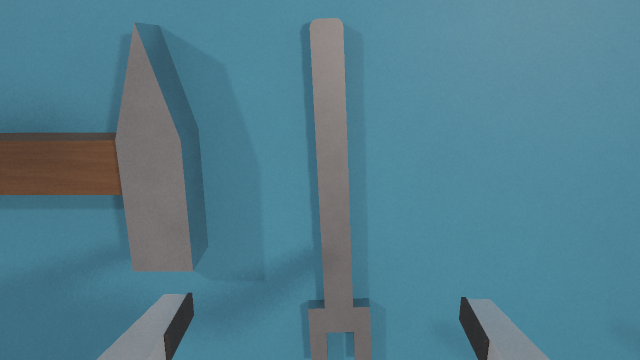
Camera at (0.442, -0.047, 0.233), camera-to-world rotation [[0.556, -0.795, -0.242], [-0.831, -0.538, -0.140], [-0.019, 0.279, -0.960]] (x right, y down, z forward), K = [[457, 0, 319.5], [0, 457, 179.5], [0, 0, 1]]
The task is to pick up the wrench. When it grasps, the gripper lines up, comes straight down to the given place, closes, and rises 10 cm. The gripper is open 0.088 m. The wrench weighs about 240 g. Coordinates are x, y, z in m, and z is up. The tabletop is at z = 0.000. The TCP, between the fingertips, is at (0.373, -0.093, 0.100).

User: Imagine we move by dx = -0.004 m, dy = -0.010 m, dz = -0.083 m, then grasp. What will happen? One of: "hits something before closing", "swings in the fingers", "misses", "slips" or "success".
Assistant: misses

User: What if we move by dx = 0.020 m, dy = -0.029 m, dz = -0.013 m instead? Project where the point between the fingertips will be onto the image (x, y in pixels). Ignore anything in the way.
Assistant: (425, 285)

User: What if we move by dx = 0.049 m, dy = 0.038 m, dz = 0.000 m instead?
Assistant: (311, 119)

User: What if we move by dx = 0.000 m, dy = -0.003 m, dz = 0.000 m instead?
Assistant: (332, 309)
